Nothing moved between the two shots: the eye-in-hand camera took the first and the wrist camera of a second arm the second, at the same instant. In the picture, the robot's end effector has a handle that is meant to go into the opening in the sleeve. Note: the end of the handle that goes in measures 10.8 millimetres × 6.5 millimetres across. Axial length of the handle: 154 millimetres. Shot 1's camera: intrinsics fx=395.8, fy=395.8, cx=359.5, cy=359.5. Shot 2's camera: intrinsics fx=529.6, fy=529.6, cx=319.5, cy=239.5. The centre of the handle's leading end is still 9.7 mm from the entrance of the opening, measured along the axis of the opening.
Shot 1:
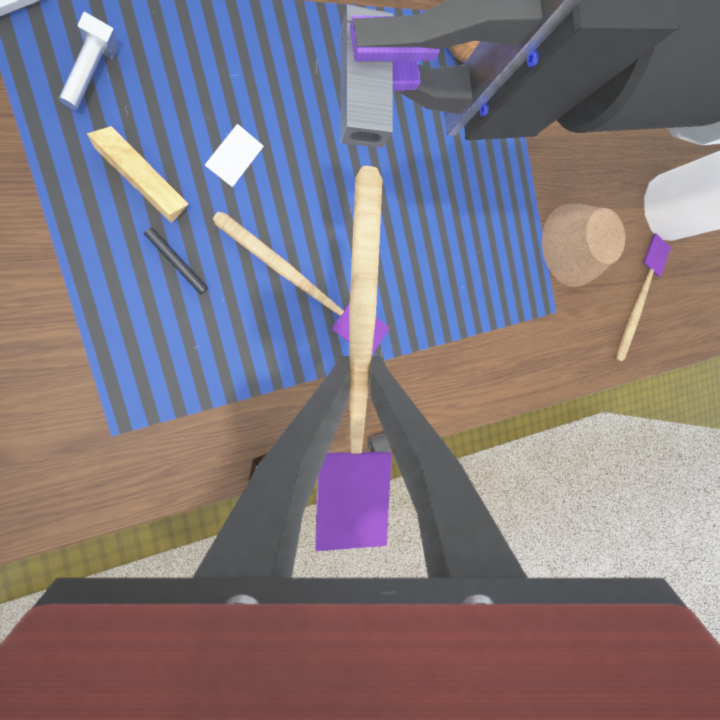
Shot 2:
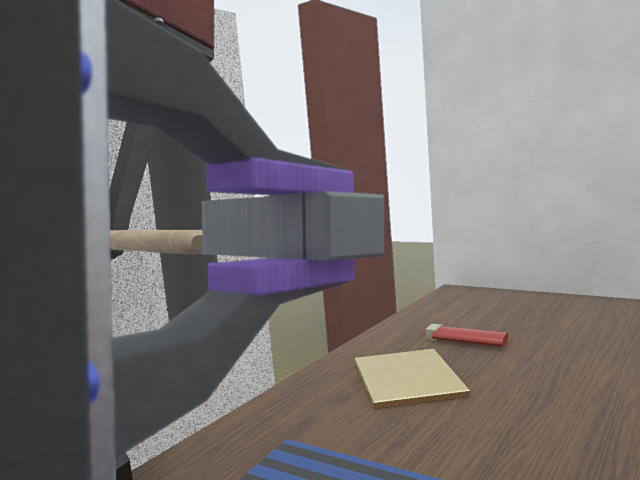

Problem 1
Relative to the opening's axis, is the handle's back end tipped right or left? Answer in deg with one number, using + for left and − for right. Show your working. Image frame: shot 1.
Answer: Leading end at [369, 168]
50 mm back along its center line: [363, 295]
If it were straight, that would be at [369, 295]
The difference has a component of 5.9 px left
At about 2.48 px/mm, that's 5.9 / 2.48 = 2.4 mm
Its back end leans asin(2.4 / 50) = 3° that way, so its leading end points right
Answer: 3
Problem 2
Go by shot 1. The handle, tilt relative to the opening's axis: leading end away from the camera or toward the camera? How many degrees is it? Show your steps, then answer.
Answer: If it were straight, the handle would be seen about 68° from end-on
It's seen about 67° from end-on
Its back end leans 68 - 67 = 1° toward the camera, so its leading end points away from the camera
Answer: Away, 1°
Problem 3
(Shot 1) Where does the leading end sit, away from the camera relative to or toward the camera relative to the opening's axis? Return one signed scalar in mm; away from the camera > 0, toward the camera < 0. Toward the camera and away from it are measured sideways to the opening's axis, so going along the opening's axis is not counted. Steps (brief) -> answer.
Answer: Shot 1: leading end at [369, 168], opening at [365, 137]
Shot 2: leading end at [202, 242], opening at [231, 227]
Let g be the gap along the axis, d the offset away from shot 1's camera, and s the offset to the right in shot 1
s ≈ 1.5 mm
In shot 1 it looks 10.7 mm out along the axis: 0.9 g + 0.44 d = 10.7
In shot 2 it looks 3.8 mm across the axis (down is positive): 0.97 d - 0.25 s = 3.8
Solving: g = 9.8 mm, d = 4.3 mm
Answer: 4.3
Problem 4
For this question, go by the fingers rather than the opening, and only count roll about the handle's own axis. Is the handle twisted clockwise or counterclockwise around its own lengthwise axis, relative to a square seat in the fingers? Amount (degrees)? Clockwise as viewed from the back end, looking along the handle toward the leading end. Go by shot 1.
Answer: Clockwise, 13°
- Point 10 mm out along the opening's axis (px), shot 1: [365, 164]
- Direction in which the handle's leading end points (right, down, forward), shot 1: [0.05, -1.00, -0.05]
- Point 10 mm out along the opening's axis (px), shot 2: [209, 227]
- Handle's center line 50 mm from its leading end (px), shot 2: [128, 240]
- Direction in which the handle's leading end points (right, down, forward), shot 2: [0.66, 0.01, -0.75]
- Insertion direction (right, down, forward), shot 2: [0.70, 0.01, -0.72]
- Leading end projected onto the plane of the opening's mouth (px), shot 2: [223, 242]
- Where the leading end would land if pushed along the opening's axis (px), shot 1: [369, 143]
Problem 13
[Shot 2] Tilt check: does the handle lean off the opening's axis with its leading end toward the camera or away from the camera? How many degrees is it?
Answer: Toward, 3°
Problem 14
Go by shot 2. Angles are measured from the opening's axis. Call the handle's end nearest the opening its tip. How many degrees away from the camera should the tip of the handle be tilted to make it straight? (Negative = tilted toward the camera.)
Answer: 3°
